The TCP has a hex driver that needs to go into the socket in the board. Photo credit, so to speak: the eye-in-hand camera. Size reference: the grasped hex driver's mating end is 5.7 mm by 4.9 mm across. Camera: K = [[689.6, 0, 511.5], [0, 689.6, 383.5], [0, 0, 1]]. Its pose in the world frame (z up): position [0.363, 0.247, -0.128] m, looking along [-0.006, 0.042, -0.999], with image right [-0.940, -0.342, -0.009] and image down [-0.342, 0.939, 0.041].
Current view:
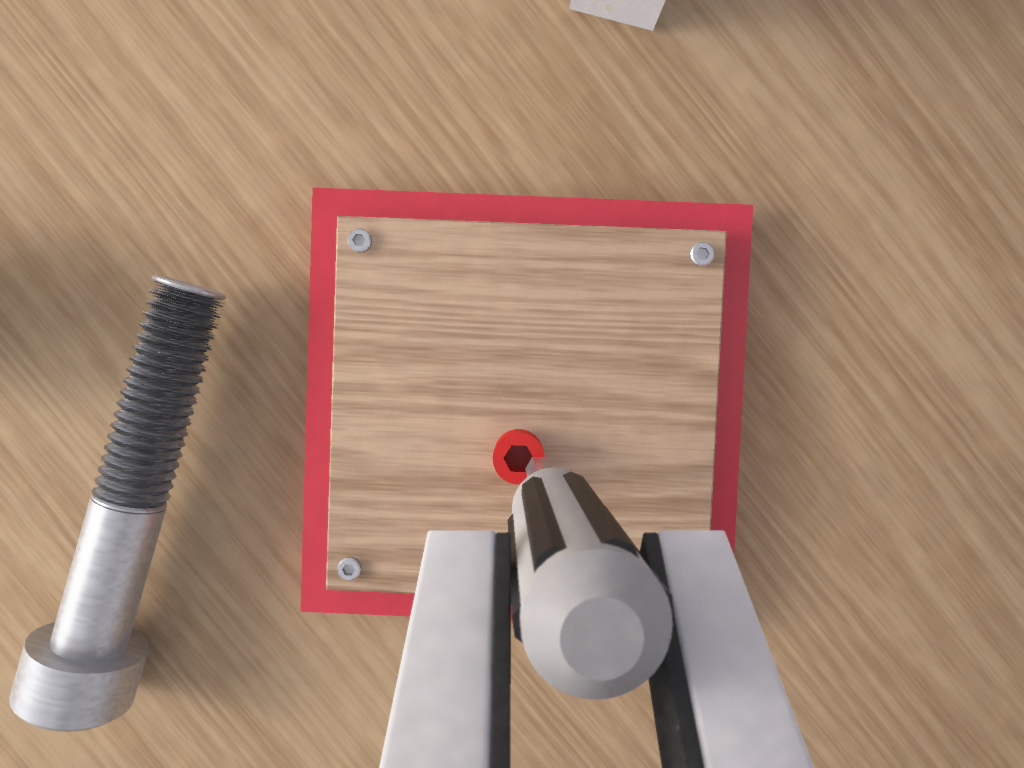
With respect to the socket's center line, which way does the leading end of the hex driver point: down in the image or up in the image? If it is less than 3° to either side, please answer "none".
none
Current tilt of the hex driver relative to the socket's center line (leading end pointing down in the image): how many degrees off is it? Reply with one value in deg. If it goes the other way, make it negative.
1
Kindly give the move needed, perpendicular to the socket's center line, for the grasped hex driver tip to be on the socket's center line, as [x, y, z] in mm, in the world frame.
[4.6, -0.2, 0.0]
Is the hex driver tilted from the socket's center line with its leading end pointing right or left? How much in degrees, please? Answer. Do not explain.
left, 1°
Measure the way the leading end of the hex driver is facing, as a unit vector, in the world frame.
[0.02, 0.02, -1.00]
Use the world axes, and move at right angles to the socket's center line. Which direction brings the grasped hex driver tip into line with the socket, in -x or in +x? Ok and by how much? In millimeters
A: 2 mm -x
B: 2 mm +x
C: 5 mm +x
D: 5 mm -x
C
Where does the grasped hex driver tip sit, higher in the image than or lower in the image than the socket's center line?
lower
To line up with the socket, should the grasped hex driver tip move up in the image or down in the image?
up
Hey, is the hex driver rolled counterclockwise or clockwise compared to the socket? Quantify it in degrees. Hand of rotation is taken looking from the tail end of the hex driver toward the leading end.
counterclockwise, 2°
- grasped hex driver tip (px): (538, 468)
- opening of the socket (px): (518, 458)
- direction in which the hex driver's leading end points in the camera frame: [-0.02, -0.03, 1.00]
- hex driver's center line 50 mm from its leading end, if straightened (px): (549, 527)
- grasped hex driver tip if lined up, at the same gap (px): (518, 460)
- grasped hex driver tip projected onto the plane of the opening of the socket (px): (538, 466)
